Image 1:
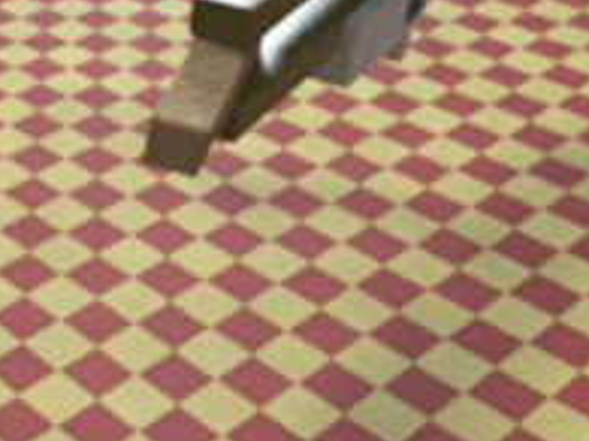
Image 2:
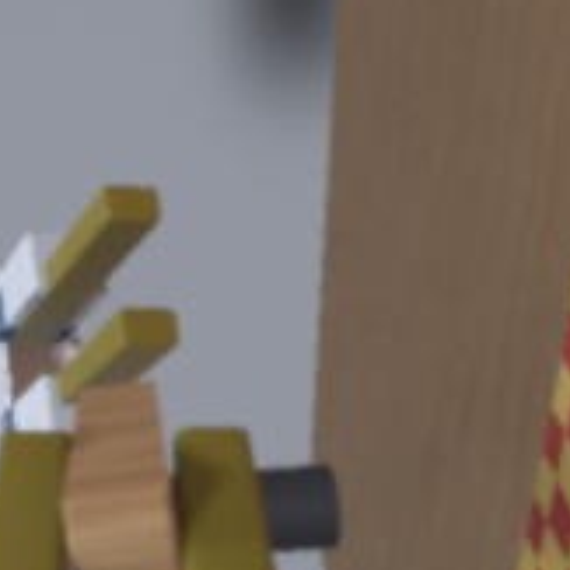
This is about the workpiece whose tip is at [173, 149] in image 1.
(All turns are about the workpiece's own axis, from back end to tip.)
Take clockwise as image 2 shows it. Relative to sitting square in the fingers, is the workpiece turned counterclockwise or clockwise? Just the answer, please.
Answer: counterclockwise
